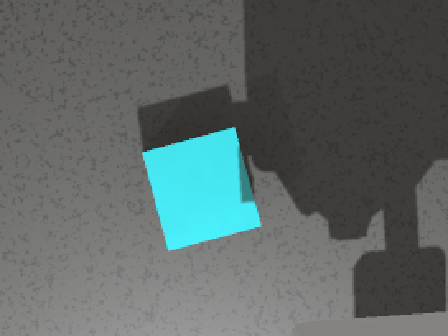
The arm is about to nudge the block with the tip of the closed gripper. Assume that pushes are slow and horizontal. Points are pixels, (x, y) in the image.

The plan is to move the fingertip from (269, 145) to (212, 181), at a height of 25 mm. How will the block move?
It slides along with almost no turn.

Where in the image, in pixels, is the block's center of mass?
(200, 188)

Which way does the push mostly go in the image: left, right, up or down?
left
